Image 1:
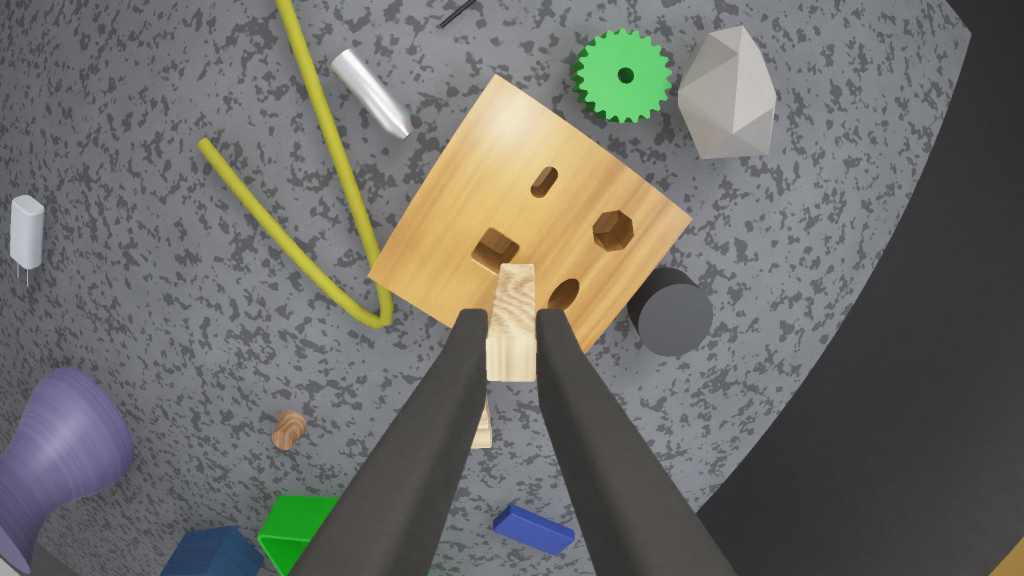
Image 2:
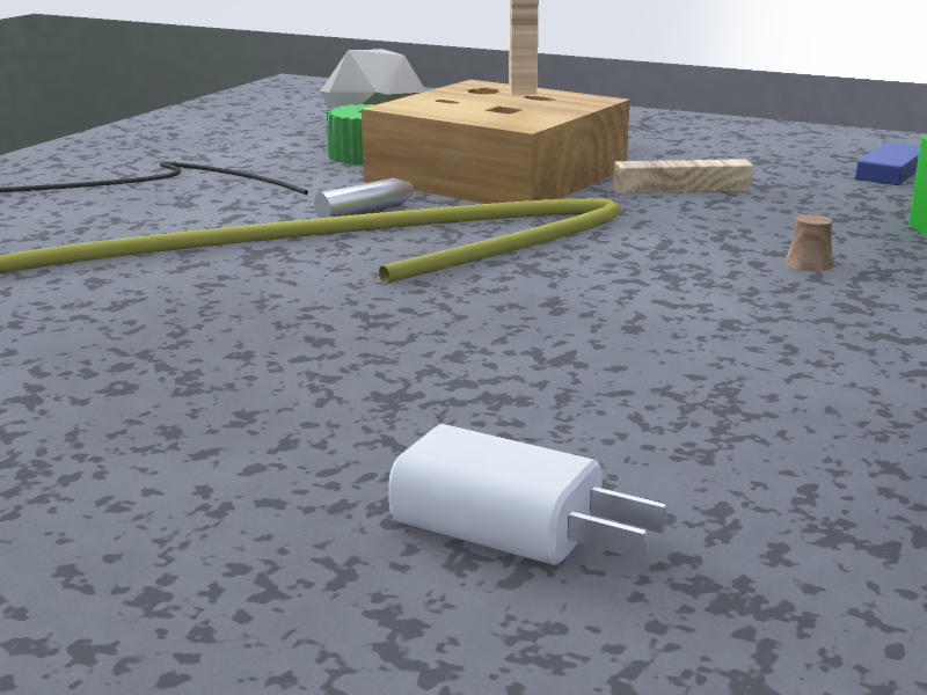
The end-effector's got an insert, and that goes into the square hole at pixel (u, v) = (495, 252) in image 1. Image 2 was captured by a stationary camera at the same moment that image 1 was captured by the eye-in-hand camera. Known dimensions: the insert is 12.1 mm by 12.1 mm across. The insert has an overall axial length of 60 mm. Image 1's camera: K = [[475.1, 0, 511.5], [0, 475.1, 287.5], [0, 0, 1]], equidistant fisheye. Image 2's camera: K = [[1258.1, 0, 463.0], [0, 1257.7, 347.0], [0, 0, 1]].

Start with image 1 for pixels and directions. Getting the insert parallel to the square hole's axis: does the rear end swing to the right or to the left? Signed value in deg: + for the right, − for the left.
+2
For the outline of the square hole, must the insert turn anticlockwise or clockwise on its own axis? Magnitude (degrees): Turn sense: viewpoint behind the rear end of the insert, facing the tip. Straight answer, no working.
34 degrees clockwise
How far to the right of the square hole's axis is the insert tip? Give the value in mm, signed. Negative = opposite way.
+8.4
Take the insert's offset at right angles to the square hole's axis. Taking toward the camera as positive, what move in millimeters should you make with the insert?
8.2 mm
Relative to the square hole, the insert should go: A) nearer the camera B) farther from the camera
A
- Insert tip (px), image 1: [517, 279]
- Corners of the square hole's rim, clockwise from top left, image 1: [489, 226], [521, 247], [500, 276], [469, 256]
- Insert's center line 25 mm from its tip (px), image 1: [515, 306]
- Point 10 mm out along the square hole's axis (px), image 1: [494, 260]
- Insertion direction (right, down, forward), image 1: [0.00, -0.36, 0.93]
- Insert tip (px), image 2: [523, 92]
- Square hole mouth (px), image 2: [504, 109]
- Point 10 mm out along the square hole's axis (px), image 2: [505, 87]
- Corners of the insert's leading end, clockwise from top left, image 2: [509, 89], [535, 89], [537, 95], [510, 95]
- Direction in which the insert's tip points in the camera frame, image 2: [0.01, 0.91, 0.41]
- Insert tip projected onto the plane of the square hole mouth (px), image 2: [522, 106]
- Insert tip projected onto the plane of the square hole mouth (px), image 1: [516, 274]
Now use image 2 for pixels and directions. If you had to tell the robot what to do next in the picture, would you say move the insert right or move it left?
I'd say move it left.
